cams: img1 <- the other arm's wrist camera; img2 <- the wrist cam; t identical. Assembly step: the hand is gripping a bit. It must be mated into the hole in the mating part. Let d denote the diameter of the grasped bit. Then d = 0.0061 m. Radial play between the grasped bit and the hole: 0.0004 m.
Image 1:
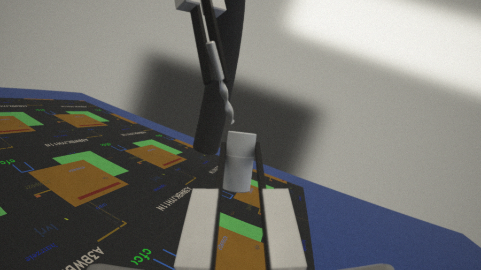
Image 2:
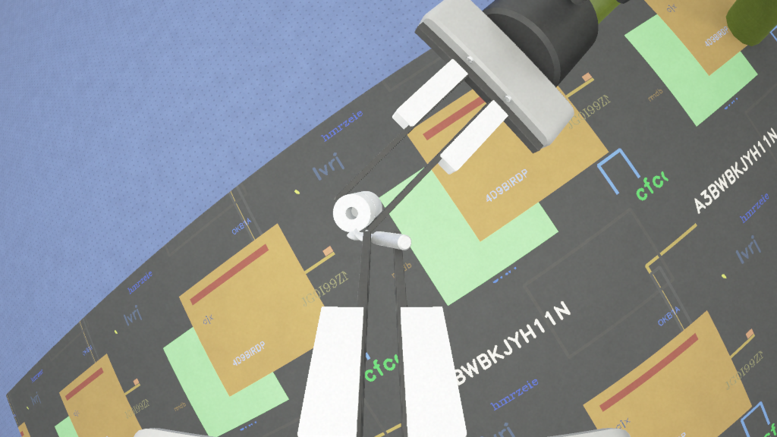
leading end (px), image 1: [232, 122]
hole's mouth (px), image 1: [242, 132]
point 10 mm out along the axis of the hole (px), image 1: [243, 118]
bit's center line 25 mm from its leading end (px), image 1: [223, 91]
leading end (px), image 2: [352, 233]
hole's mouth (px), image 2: [351, 213]
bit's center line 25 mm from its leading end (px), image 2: [370, 236]
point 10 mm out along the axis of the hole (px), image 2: [347, 215]
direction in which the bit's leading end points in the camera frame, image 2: [-0.42, -0.02, 0.91]
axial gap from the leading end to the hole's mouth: 7 mm
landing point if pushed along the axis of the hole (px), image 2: [354, 232]
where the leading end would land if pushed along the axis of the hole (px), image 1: [231, 131]
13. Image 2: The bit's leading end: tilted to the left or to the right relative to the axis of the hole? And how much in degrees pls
32.3 degrees left
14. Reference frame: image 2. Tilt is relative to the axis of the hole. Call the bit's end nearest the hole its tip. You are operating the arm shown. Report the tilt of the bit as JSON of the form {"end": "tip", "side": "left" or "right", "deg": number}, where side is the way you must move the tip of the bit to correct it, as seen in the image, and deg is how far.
{"end": "tip", "side": "right", "deg": 32.3}
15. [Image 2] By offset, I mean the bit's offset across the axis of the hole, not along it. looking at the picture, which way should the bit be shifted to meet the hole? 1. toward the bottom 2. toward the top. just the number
2
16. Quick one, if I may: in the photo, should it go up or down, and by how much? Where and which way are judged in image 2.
Up, 10 mm
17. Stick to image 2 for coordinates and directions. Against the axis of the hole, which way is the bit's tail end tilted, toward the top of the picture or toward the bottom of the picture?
up
